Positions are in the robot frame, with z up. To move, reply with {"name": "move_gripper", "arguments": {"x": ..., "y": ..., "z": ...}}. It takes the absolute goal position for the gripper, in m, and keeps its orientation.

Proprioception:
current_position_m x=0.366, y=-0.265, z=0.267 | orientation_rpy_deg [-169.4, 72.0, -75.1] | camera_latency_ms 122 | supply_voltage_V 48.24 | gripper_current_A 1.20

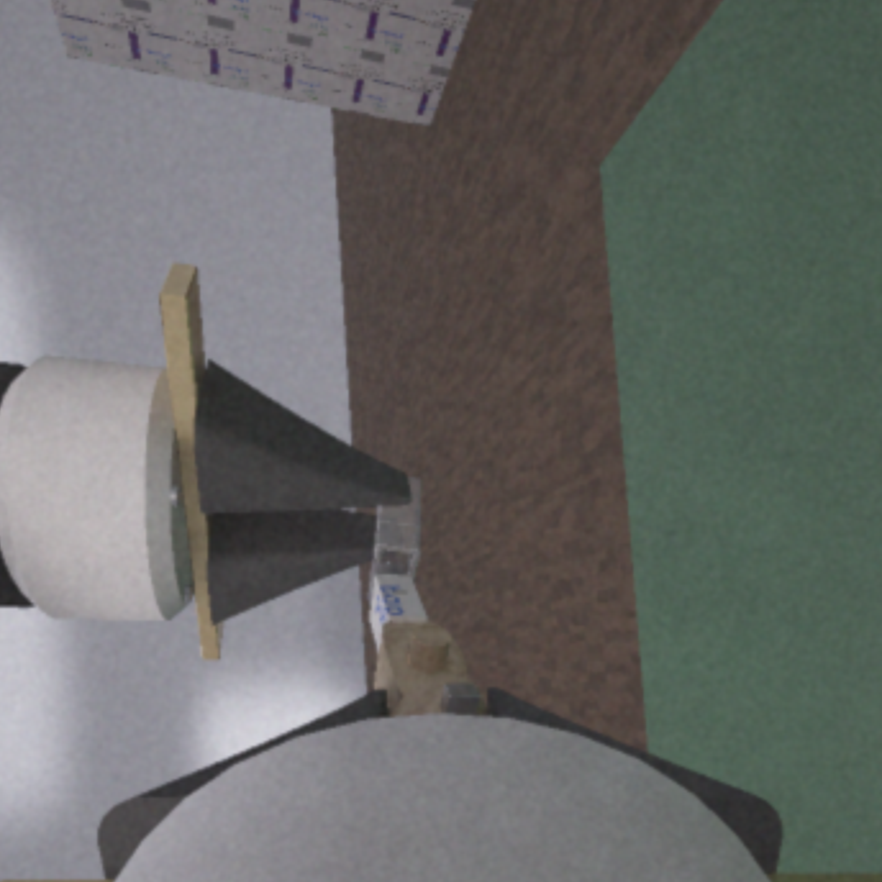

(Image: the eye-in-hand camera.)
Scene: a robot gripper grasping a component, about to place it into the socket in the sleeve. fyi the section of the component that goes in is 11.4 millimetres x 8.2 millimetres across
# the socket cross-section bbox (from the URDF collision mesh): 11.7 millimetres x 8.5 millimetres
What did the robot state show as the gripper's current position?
x=0.366, y=-0.265, z=0.267
